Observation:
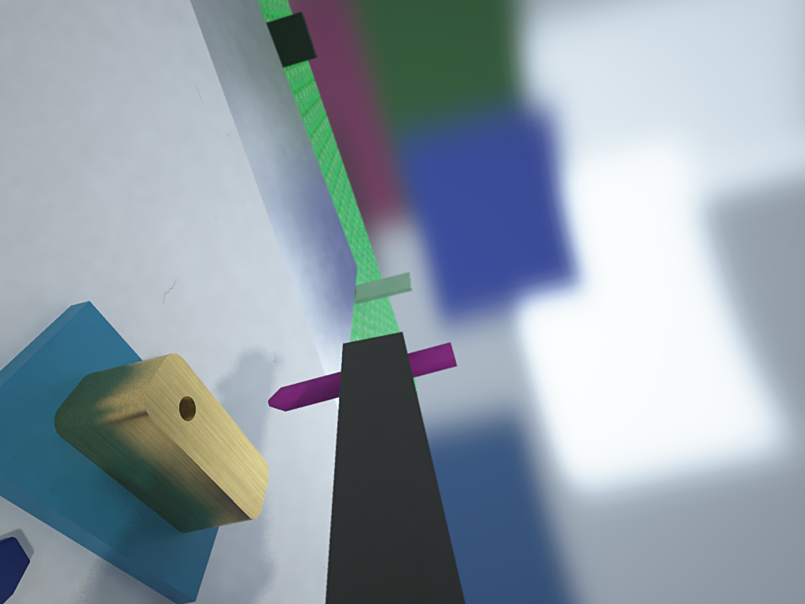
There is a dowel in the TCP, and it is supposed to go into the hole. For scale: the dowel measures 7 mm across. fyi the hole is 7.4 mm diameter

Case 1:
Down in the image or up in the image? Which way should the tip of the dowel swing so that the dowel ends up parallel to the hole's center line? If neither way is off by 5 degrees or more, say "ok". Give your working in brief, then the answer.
Tip at (269, 403)
50 mm back along its center line: (436, 358)
If it were straight, that would be at (438, 365)
The difference has a component of 6.7 px up in the image
At about 3.61 px/mm, that's 6.7 / 3.61 = 1.9 mm
Its rear end leans asin(1.9 / 50) = 2° that way, so its tip points down in the image
=> ok
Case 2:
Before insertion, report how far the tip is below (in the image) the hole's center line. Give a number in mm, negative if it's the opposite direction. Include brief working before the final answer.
Tip at (269, 403), hole at (187, 408)
Gap along the axis ≈ 25.8 mm
Pushed straight in, it lands at (187, 421)
Its miss has a component of 12.6 px down in the image
Scale that way ≈ 3.44 px/mm
Offset = 12.6 / 3.44 = 3.7 mm
=> 3.7
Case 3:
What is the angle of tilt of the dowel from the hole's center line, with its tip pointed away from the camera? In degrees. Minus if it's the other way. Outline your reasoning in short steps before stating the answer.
If it were straight, the dowel would be seen about 63° from end-on
It's seen about 66° from end-on
Its rear end leans 66 - 63 = 3° away from the camera, so its tip points toward the camera
=> -3
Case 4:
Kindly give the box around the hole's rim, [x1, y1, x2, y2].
[179, 396, 195, 421]
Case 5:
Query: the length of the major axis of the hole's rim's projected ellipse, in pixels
25 px
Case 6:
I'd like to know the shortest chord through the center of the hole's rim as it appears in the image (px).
17 px
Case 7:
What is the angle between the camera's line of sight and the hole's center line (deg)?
54 degrees
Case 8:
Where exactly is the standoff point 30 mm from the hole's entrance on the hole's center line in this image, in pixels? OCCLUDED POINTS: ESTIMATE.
(282, 387)
